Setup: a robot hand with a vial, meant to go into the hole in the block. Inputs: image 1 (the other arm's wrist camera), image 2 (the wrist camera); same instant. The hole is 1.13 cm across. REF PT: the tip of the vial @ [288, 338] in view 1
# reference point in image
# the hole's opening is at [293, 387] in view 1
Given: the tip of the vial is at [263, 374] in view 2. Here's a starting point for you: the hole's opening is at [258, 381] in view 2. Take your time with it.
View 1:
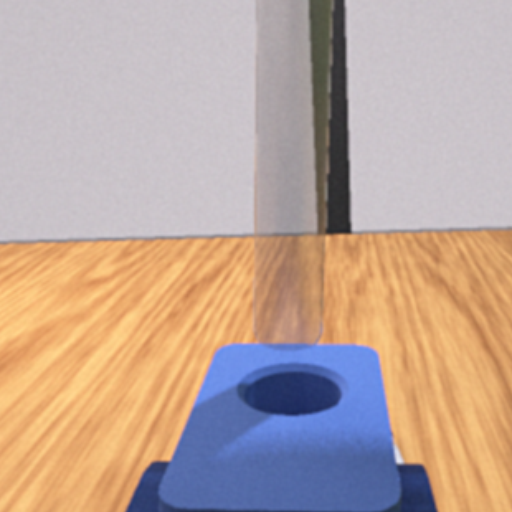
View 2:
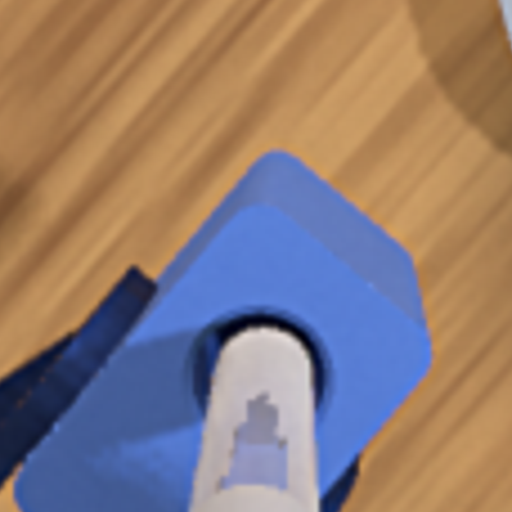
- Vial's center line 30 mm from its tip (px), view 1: [292, 74]
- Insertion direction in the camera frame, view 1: [0.00, 0.97, 0.22]
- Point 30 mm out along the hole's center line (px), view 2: [236, 490]
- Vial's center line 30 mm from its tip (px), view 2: [255, 488]
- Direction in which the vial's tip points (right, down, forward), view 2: [-0.04, -0.05, 1.00]
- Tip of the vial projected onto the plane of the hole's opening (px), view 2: [266, 359]
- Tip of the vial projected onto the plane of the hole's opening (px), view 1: [288, 379]

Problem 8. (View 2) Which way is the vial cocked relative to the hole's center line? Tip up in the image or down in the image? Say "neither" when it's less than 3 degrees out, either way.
neither

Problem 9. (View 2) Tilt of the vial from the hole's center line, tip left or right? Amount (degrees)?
Left, 2 degrees

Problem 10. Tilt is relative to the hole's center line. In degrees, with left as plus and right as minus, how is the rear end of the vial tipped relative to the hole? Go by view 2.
-2°

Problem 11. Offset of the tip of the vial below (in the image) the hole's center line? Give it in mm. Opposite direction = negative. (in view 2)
-2

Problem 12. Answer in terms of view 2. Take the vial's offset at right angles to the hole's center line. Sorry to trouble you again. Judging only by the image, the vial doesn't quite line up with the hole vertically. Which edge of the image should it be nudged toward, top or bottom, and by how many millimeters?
Bottom, 2 mm

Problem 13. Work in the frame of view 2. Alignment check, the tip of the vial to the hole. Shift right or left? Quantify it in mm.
Left, 1 mm

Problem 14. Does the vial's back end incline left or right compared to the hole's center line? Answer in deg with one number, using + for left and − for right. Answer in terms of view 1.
-1
